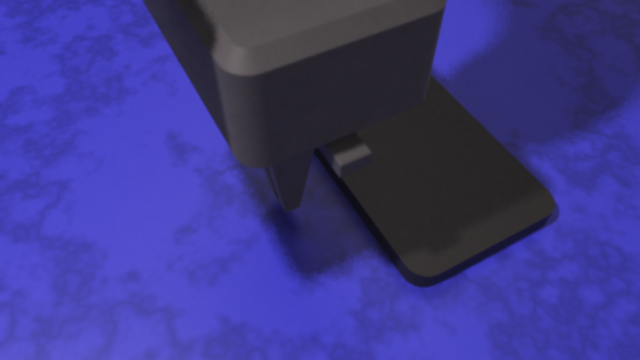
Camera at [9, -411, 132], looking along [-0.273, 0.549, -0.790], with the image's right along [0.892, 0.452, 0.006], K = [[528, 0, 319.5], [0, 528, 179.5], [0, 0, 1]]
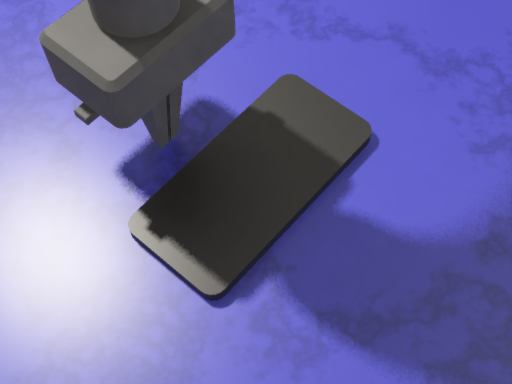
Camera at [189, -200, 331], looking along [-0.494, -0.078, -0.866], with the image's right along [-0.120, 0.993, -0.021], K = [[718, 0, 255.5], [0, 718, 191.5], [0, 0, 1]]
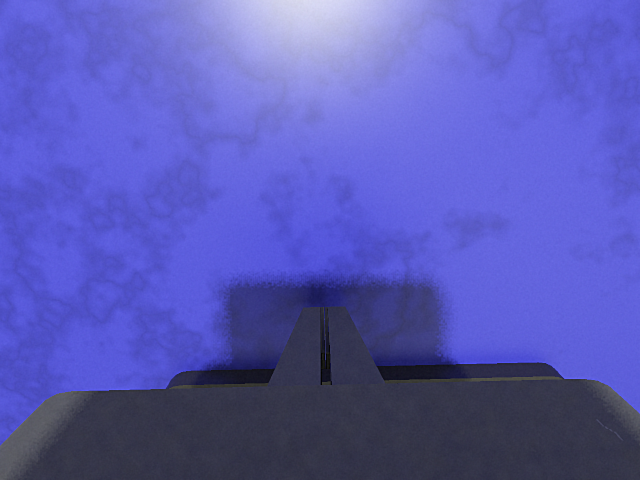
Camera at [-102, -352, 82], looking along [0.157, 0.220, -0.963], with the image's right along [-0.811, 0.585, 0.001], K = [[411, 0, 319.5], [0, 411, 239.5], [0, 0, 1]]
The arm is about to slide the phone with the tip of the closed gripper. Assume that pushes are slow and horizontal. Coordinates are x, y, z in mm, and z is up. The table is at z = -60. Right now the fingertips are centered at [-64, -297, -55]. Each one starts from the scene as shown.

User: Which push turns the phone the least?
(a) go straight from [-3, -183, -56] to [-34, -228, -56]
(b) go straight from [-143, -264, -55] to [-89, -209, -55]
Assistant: (a)

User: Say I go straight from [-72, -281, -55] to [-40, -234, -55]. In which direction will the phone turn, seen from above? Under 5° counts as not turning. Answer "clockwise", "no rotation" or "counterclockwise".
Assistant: no rotation

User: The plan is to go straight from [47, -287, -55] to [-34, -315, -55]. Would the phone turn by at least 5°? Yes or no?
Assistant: Yes

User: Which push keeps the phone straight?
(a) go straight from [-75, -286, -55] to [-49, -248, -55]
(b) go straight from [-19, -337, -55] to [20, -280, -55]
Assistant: (a)

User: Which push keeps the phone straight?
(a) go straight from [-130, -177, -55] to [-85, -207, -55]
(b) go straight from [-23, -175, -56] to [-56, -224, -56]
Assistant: (a)

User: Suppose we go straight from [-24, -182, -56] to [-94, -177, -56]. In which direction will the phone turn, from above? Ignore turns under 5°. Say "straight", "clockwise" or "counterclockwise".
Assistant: counterclockwise

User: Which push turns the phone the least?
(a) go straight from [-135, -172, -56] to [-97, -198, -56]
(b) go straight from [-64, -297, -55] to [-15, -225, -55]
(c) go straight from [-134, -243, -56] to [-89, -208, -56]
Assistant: (a)

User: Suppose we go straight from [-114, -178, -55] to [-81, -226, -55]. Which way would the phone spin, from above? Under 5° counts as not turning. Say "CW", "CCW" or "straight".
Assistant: CCW

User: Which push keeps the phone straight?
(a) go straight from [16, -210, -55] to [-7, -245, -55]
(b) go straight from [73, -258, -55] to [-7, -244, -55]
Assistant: (b)
